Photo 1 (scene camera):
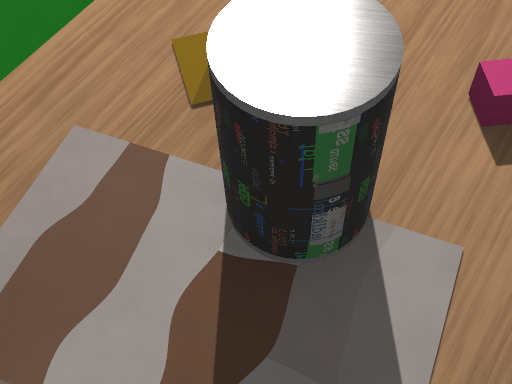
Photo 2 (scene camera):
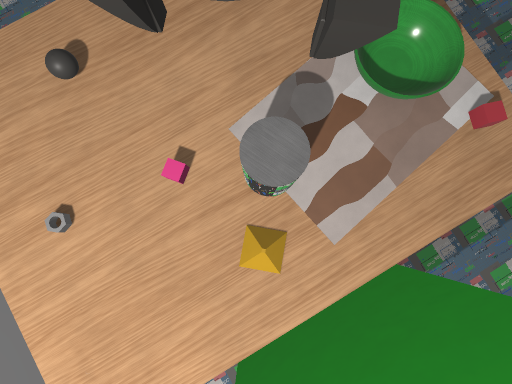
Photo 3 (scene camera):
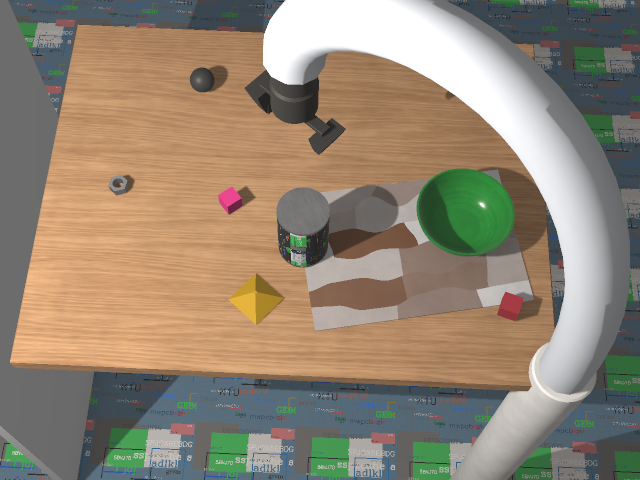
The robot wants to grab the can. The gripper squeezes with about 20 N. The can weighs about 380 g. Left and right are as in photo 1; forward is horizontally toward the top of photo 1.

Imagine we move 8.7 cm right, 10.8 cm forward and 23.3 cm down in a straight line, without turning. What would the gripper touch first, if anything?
Nothing
